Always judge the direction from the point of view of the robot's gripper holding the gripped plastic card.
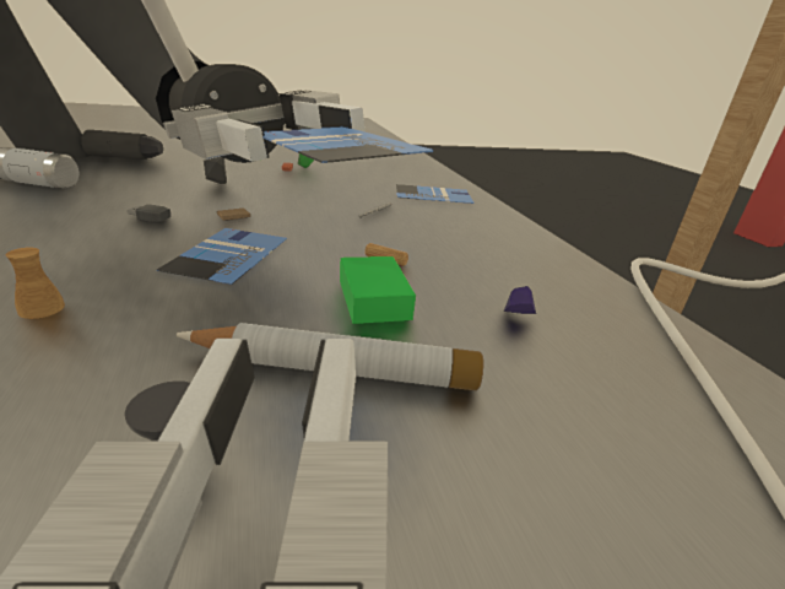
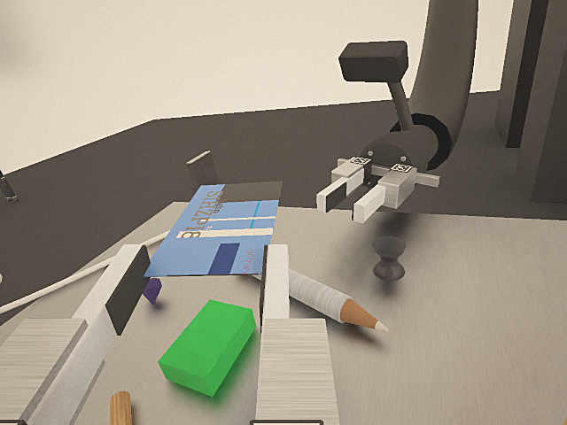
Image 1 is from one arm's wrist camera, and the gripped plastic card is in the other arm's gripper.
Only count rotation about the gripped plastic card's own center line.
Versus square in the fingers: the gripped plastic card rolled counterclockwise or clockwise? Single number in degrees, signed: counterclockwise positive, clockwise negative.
6
